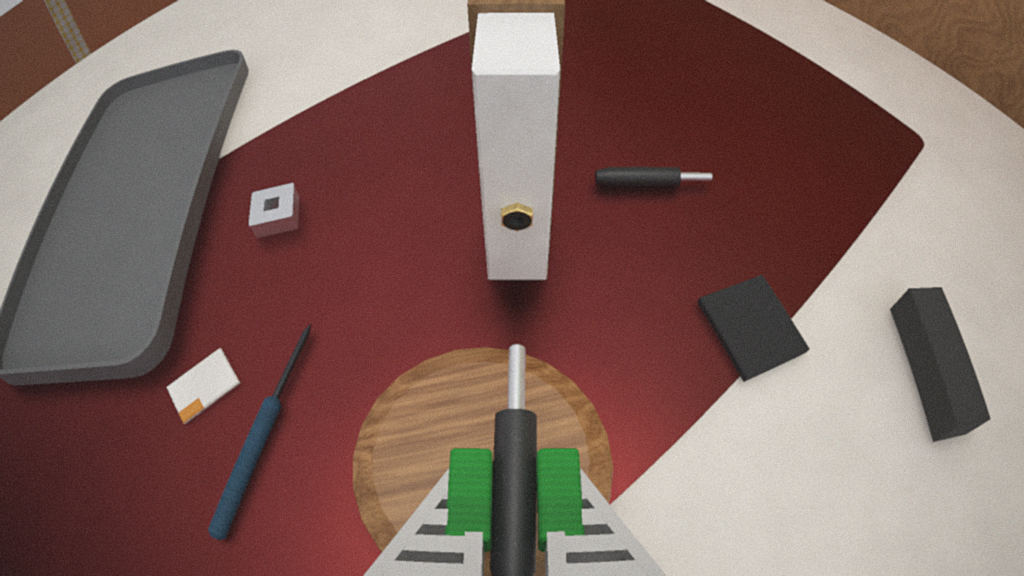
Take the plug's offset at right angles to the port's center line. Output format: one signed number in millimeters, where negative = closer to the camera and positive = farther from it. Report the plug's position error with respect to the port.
-2.9
